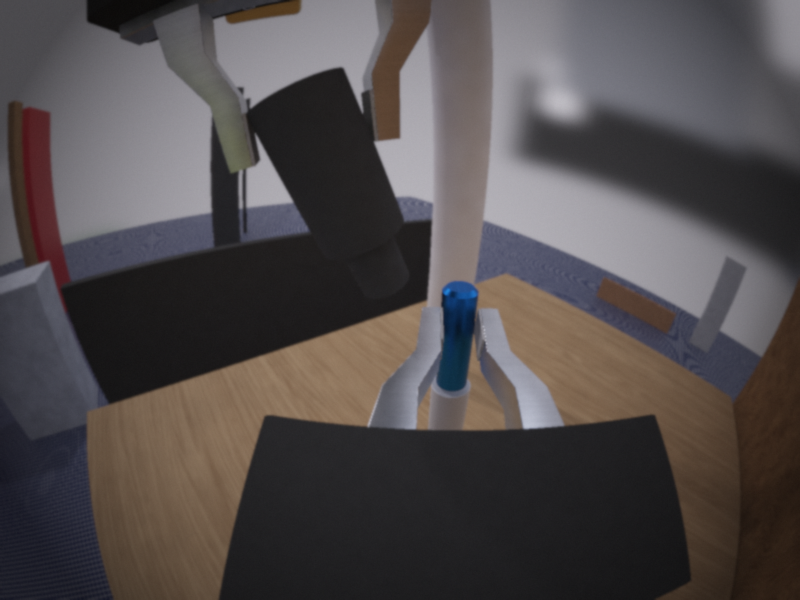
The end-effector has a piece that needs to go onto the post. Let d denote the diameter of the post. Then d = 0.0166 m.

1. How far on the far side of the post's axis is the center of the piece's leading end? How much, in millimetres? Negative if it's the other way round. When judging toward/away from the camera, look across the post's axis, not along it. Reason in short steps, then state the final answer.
Leading end at [386, 282], post at [460, 286]
Gap along the axis ≈ 4.0 mm
Pushed straight on, it lands at [386, 291]
Its miss has a component of 7.0 px to the near side
Scale that way ≈ 0.97 px/mm
Offset = 7.0 / 0.97 = 7.2 mm
Final answer: -7.2

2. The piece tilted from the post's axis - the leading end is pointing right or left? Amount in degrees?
19° right

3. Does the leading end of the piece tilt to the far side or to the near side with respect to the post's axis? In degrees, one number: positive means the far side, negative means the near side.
12
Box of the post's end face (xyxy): [446, 280, 474, 292]
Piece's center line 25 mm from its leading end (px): [361, 232]
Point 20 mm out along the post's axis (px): [463, 243]
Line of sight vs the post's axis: 66°
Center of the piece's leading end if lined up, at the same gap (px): [461, 278]
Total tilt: 22°
